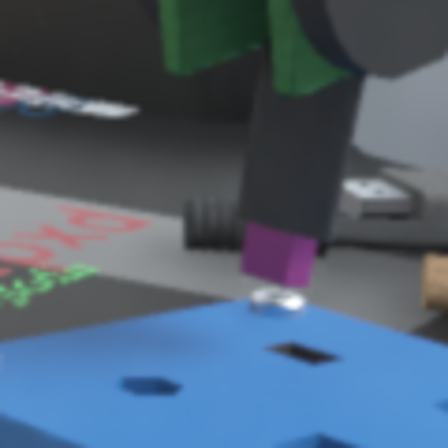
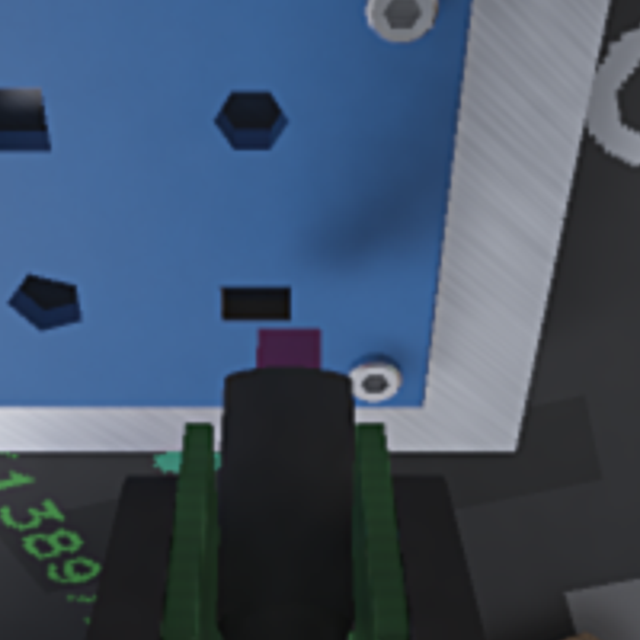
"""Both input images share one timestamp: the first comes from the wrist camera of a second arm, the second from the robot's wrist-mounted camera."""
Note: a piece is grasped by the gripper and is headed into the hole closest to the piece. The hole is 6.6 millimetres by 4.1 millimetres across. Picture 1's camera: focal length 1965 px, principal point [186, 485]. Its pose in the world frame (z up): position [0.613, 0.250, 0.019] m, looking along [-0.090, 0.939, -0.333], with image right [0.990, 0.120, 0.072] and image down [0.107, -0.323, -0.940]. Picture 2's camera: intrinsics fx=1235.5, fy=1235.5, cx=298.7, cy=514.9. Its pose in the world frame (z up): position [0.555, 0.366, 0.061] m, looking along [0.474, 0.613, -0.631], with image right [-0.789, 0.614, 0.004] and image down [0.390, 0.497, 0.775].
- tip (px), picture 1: [273, 280]
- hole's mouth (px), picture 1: [302, 353]
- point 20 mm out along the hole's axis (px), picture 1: [323, 136]
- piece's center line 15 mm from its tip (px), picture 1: [304, 116]
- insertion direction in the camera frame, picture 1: [-0.07, 0.94, 0.33]
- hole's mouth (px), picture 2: [256, 303]
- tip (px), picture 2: [289, 339]
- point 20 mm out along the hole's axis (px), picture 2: [252, 461]
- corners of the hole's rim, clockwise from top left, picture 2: [220, 287], [290, 287], [290, 320], [222, 320]
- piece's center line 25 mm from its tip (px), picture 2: [285, 580]
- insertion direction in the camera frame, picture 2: [0.00, -0.78, 0.63]
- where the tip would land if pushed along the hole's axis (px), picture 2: [289, 293]
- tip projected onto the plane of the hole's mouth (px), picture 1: [267, 347]

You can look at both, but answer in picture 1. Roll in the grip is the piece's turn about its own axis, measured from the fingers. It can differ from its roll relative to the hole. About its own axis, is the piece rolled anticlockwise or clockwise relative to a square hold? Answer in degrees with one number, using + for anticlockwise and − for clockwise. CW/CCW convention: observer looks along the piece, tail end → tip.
0

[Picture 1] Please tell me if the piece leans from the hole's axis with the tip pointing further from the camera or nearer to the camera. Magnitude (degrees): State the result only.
nearer, 5°

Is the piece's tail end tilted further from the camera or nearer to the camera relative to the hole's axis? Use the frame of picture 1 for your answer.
further

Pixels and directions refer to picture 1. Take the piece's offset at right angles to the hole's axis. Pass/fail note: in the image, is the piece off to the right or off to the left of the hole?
Off to the left

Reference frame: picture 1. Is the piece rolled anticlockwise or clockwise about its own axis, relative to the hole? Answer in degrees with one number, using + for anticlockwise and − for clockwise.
0
